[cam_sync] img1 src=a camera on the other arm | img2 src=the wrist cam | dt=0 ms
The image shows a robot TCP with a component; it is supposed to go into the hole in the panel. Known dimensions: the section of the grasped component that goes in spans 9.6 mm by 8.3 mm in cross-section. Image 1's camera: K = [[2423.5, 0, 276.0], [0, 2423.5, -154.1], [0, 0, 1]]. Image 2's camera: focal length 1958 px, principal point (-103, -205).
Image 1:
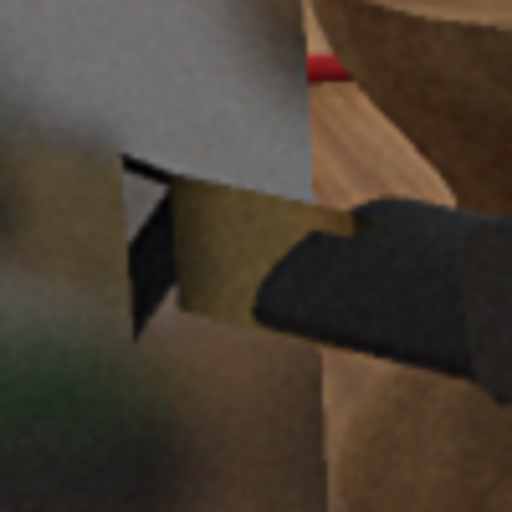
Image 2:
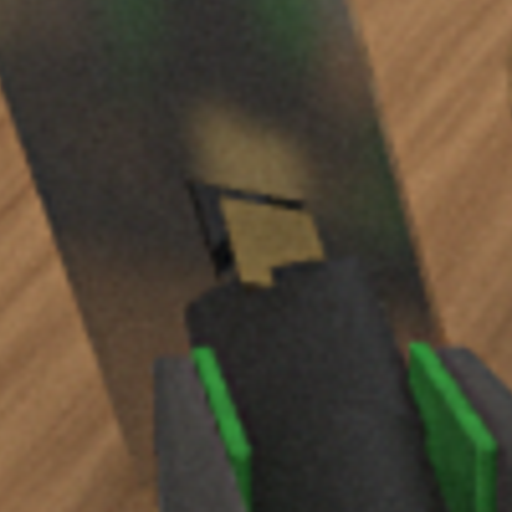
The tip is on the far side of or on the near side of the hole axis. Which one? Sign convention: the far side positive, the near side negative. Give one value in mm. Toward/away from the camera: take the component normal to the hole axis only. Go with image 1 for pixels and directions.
1.8
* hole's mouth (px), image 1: (164, 231)
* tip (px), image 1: (199, 228)
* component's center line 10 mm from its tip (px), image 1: (321, 256)
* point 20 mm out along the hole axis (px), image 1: (416, 287)
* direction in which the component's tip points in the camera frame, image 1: [-0.80, -0.09, 0.59]
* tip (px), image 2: (257, 226)
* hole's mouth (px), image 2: (237, 222)
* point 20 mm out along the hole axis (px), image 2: (268, 340)
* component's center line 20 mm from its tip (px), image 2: (291, 347)
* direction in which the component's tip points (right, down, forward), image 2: [0.01, -0.37, 0.93]
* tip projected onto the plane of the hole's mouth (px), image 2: (255, 218)
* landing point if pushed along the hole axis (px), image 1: (182, 224)
